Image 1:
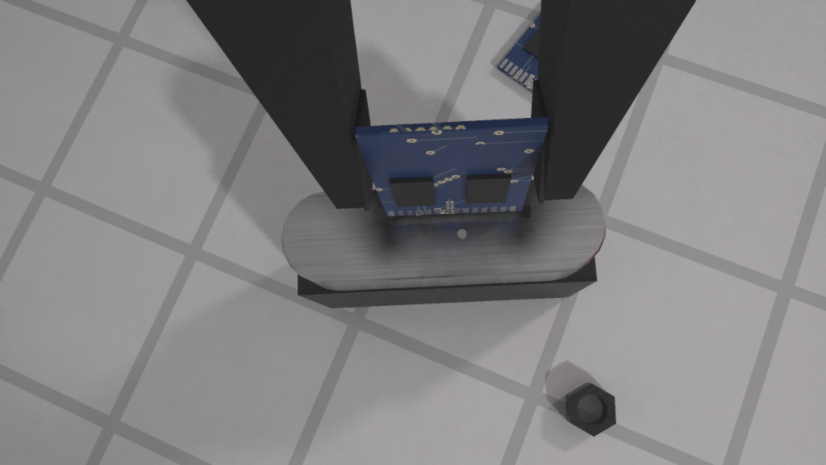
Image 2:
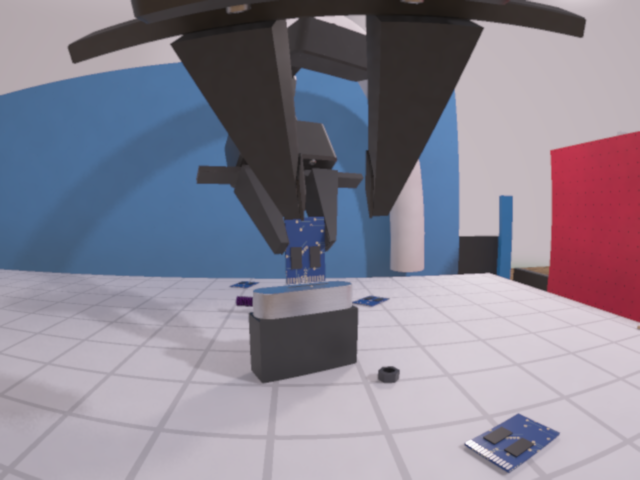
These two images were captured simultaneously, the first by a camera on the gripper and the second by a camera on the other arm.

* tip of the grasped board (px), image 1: (453, 210)
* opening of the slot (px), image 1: (460, 214)
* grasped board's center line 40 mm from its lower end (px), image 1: (450, 137)
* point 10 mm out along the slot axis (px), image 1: (460, 204)
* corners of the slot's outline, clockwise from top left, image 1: (392, 212), (529, 204), (530, 217), (392, 225)
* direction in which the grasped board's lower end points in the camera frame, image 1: [0.07, 0.25, 0.96]
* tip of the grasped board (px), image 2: (306, 282)
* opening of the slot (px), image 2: (308, 285)
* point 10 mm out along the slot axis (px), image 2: (308, 271)
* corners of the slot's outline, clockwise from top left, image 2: (287, 287), (327, 283), (329, 283), (289, 287)
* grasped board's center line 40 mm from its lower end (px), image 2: (304, 223)
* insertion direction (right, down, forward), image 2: [0.00, 1.00, 0.06]
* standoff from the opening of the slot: 2.0 mm
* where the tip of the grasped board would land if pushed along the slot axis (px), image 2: (306, 285)
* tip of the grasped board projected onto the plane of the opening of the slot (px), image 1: (453, 212)
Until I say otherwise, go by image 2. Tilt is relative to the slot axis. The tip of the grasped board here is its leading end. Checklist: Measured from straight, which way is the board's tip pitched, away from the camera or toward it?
The tip is pitched 3° toward the camera.
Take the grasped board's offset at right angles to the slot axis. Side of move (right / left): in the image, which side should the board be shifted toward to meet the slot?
Right
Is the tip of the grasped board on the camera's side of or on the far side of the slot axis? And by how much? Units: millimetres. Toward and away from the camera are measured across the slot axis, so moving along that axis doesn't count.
camera's side, 0.1 mm
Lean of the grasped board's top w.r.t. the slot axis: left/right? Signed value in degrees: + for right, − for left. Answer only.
-1
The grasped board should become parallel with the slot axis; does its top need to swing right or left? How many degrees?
right, 1°
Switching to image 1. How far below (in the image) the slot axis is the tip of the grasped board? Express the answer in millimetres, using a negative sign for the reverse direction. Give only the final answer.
-0.6
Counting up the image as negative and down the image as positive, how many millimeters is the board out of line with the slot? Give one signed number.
-0.6 mm
